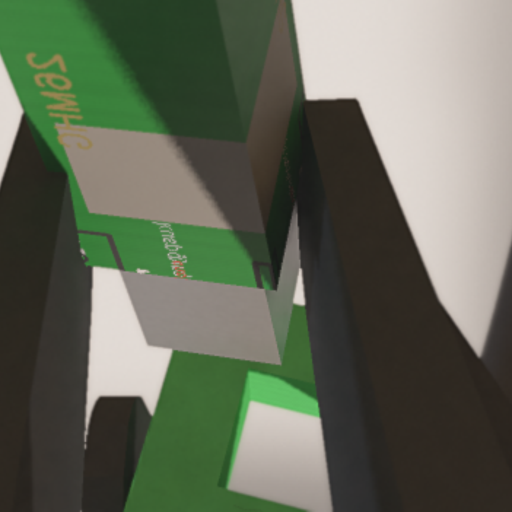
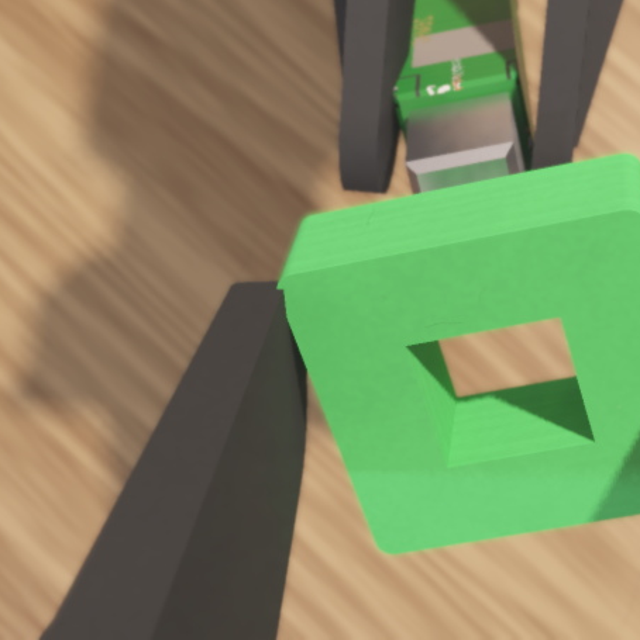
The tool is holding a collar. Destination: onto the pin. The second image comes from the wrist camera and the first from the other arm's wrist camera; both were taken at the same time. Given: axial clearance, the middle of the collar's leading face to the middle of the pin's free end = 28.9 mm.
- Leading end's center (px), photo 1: x=293, y=440
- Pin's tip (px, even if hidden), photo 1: x=229, y=299
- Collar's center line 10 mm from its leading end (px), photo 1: x=293, y=471
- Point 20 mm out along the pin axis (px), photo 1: x=253, y=391
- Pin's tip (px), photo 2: x=470, y=205
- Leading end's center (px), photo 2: x=508, y=327
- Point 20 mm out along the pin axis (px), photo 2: x=471, y=294
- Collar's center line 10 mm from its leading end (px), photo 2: x=501, y=394
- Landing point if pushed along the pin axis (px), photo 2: x=499, y=191
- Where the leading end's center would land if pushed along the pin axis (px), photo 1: x=264, y=313

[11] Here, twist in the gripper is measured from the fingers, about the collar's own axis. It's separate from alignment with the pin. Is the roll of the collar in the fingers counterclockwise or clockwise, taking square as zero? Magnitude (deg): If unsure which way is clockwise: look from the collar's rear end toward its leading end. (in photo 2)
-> 13 degrees counterclockwise

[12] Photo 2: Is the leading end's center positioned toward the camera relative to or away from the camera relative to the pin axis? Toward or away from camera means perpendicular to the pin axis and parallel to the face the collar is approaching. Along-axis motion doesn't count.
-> Toward

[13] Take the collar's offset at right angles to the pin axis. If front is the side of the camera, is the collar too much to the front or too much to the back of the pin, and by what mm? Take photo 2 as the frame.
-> Too much to the front, 2 mm.

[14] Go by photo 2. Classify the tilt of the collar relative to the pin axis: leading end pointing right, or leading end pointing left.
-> Right

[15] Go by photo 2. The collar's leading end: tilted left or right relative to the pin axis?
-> Right

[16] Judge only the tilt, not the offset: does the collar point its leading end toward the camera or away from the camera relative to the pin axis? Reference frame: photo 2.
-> Toward

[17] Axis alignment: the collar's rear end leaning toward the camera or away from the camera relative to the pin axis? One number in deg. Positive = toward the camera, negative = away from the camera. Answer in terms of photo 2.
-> -3

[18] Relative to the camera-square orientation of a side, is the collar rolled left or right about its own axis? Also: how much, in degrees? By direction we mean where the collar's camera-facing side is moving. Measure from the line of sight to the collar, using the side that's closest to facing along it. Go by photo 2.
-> 19 degrees left

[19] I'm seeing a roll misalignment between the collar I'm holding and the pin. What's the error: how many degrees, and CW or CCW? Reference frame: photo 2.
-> 3° CCW

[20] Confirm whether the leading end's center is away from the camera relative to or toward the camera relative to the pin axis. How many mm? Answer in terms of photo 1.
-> 2 mm toward

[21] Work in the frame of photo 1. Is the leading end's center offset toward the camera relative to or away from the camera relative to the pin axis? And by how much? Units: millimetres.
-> 2 mm toward
